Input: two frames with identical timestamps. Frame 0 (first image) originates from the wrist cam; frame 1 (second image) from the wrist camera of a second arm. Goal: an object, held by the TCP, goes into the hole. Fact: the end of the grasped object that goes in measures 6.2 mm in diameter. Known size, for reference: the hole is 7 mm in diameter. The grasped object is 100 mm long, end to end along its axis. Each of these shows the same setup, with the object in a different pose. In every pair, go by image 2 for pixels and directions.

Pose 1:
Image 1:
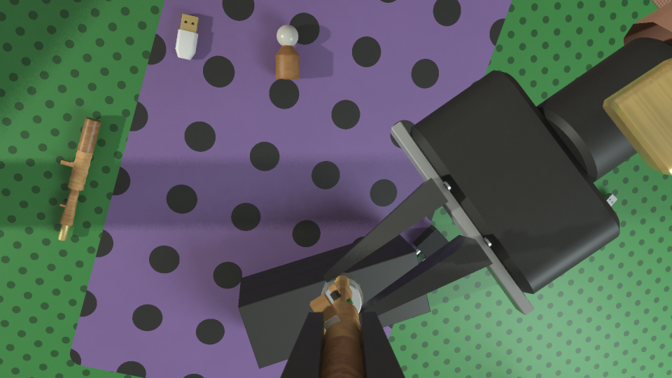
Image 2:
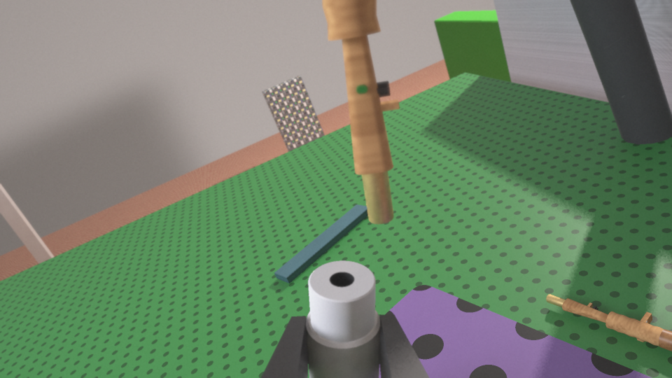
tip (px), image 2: (381, 218)
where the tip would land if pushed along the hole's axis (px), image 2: (380, 294)

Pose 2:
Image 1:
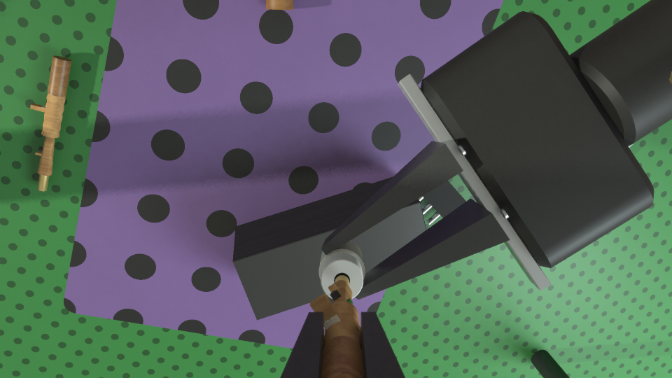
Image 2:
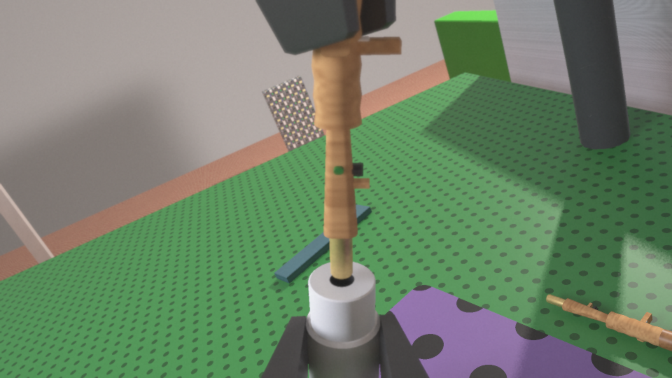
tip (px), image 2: (341, 272)
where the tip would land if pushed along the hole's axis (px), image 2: (341, 279)
